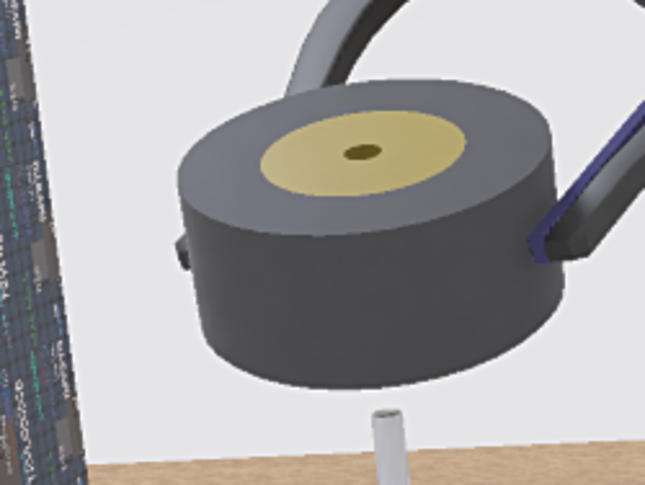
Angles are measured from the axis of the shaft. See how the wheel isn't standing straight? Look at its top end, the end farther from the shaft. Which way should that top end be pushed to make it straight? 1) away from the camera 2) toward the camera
1

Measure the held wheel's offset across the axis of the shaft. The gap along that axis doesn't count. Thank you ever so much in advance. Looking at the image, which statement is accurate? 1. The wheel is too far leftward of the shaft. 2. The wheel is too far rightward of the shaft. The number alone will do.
2
